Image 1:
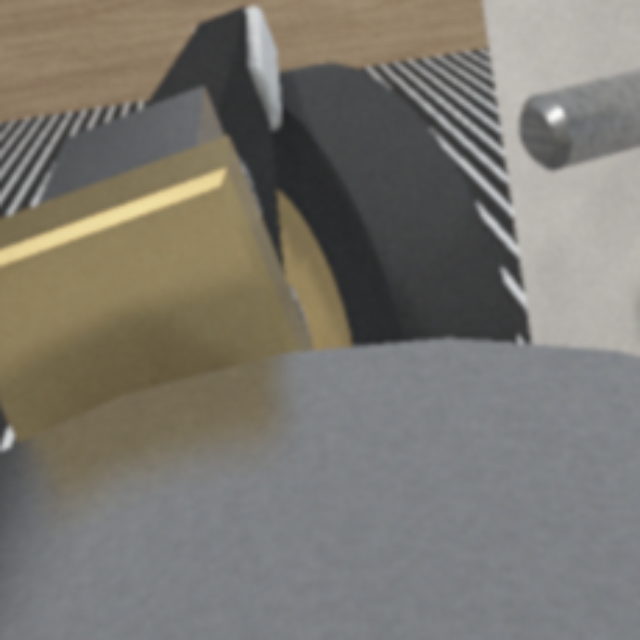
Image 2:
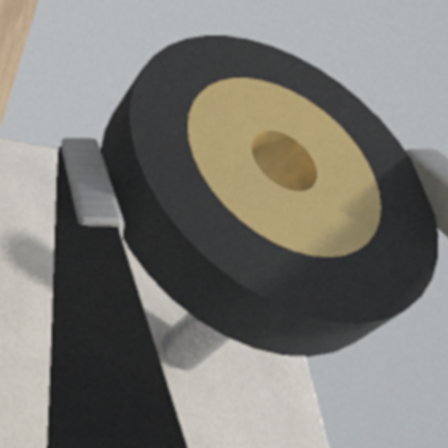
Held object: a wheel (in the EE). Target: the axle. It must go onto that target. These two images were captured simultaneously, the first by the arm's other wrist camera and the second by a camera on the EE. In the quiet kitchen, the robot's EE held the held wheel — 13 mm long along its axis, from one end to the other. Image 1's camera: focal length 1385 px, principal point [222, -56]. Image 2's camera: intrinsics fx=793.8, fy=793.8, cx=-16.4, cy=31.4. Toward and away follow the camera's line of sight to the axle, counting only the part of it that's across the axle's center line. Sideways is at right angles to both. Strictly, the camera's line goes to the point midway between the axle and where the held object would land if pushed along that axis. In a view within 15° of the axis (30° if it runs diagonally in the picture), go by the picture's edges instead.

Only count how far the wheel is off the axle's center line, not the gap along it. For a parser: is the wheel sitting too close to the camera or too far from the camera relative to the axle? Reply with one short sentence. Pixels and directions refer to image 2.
It is too close to the camera.
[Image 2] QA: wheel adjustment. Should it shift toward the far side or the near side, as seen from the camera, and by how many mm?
Far side, 8 mm
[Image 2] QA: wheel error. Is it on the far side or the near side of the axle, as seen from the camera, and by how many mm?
Near side, 8 mm
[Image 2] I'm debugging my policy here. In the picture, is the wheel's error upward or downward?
Upward
